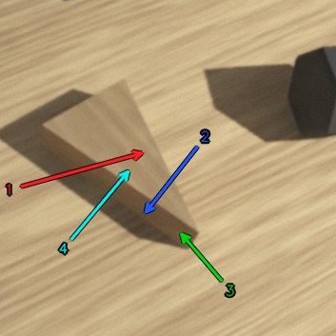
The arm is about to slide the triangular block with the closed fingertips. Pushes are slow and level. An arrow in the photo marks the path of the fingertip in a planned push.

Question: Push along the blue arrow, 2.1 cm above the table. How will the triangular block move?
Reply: It slides, and turns clockwise by about 30° (seen from above).
